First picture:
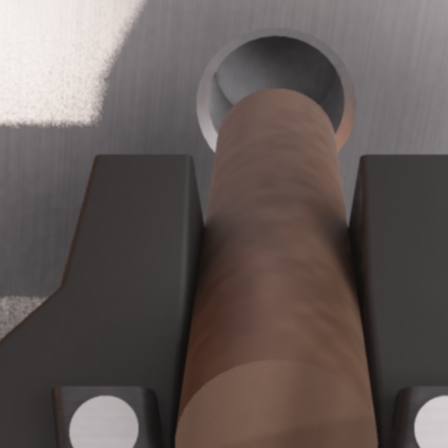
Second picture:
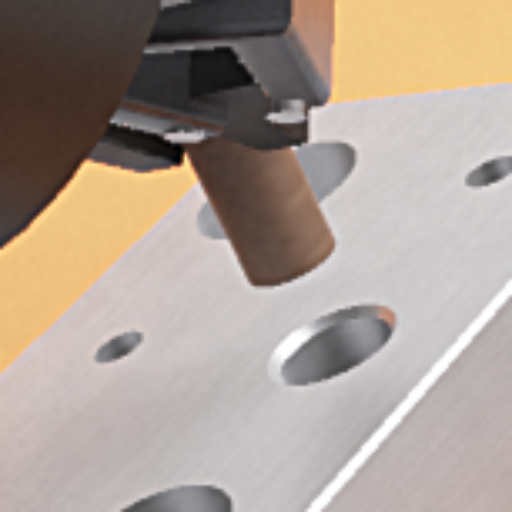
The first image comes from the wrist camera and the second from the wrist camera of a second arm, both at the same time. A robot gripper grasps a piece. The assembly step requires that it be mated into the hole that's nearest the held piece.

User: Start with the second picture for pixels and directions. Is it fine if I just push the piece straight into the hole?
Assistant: Yes. It's lined up and straight, so guide it straight in.
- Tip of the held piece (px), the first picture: [276, 145]
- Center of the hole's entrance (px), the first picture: [276, 106]
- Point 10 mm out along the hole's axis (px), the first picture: [276, 135]
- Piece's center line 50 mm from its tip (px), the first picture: [276, 407]
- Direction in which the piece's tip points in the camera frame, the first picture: [0.00, -0.42, 0.91]
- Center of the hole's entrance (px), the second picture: [331, 344]
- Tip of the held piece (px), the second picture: [291, 260]
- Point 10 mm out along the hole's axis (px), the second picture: [302, 283]
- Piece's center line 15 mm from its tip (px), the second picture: [245, 164]
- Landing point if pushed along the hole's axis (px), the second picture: [332, 344]
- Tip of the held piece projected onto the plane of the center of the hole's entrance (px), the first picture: [276, 105]
